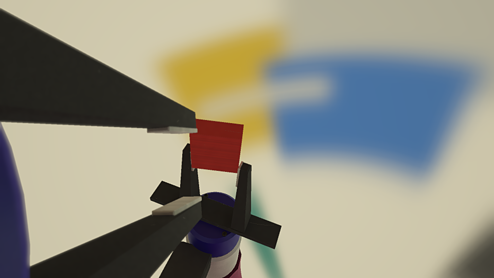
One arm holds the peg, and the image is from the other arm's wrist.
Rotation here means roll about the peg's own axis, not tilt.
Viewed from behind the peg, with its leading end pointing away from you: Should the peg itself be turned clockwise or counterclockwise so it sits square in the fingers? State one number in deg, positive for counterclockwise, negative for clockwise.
15.5
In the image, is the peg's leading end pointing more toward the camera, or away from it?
Toward
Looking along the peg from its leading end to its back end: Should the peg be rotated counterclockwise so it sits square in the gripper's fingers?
No
